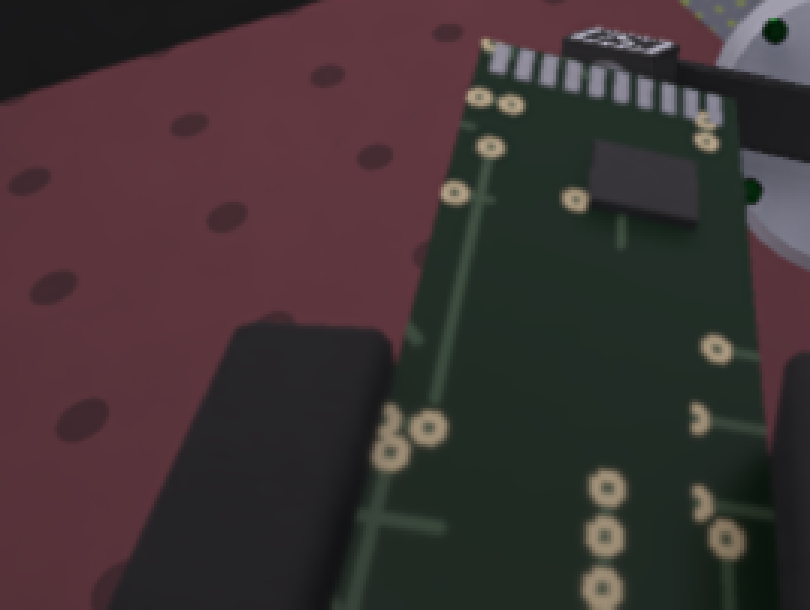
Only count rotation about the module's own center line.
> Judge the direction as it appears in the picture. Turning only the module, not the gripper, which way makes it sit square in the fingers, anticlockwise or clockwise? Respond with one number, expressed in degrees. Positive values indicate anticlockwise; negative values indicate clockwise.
+14.3

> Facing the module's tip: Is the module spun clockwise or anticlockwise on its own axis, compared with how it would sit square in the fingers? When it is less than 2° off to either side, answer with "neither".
anticlockwise

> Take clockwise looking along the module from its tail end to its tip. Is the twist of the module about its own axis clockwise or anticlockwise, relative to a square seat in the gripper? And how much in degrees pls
clockwise, 14.3°

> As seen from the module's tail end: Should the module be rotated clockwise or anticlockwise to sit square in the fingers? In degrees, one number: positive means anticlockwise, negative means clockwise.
+14.3
